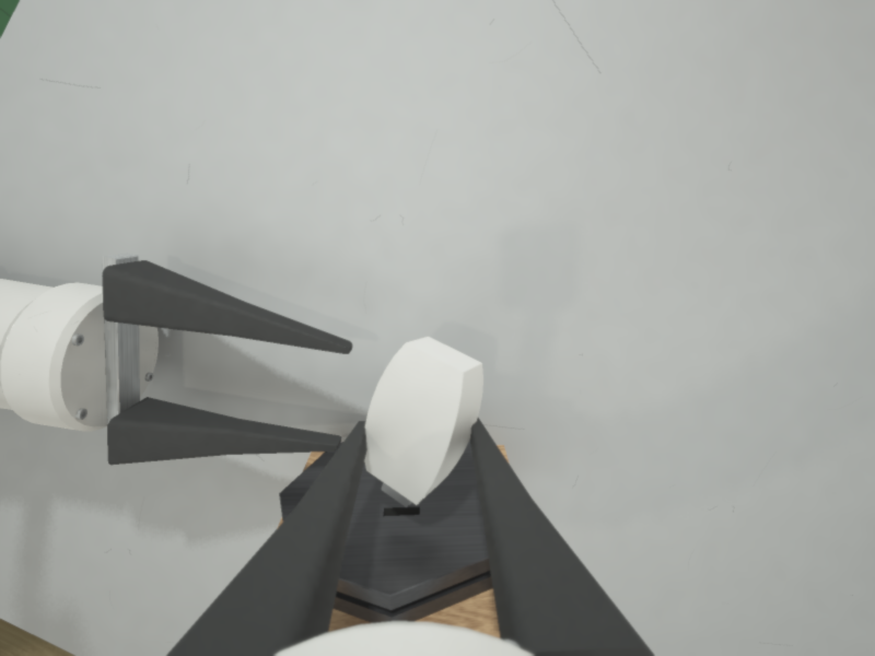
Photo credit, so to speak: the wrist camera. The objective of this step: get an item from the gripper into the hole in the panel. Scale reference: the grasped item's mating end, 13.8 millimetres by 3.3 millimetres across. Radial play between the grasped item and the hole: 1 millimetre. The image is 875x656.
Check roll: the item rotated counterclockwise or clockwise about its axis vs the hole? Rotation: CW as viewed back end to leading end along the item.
Clockwise

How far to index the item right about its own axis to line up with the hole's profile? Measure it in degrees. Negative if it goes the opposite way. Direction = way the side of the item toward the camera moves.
31

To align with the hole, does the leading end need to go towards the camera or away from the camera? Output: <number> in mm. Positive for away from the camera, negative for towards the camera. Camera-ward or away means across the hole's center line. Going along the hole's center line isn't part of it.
3.7

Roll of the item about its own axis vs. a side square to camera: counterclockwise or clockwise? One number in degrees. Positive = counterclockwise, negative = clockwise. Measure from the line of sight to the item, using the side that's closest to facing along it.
-23

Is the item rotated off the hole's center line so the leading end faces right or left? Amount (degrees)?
Left, 19°

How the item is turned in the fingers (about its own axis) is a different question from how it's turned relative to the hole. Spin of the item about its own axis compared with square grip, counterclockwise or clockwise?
Clockwise

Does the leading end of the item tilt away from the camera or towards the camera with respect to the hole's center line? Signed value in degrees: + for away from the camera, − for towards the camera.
3
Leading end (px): [396, 497]
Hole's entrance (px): [401, 511]
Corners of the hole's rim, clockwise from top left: [384, 507], [419, 506], [419, 515], [382, 516]
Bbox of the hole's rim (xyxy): [382, 506, 419, 516]
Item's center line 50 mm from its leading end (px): [430, 393]
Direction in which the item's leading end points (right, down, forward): [-0.30, 0.91, 0.29]
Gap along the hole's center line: 10.7 mm
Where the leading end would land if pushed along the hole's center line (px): [397, 518]
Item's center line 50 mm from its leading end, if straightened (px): [388, 388]
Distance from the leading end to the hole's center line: 4.2 mm
